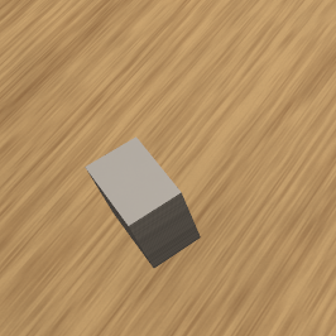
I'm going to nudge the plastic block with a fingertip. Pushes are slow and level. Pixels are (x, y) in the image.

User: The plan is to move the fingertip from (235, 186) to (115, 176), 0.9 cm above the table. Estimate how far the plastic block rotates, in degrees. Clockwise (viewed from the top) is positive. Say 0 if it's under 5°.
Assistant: -35
